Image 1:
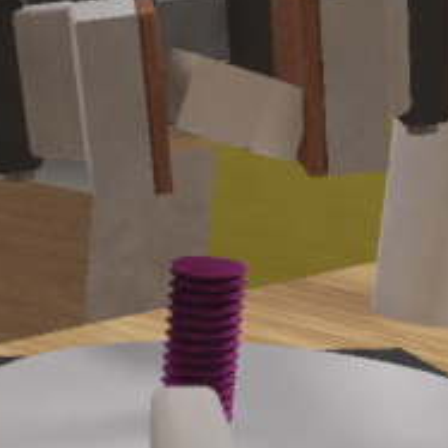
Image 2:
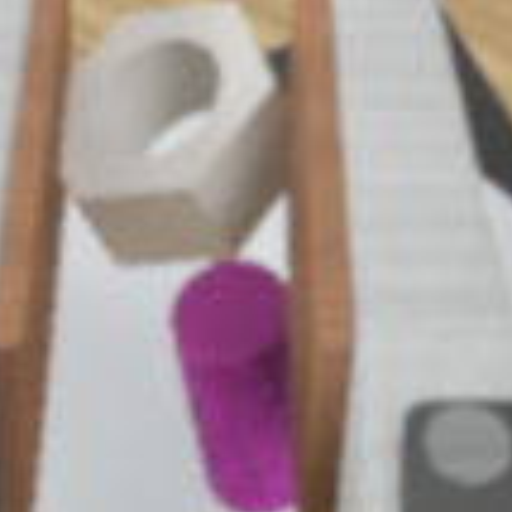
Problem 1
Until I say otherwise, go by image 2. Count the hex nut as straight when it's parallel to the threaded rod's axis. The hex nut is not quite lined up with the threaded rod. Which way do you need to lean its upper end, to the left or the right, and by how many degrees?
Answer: To the right, 14°
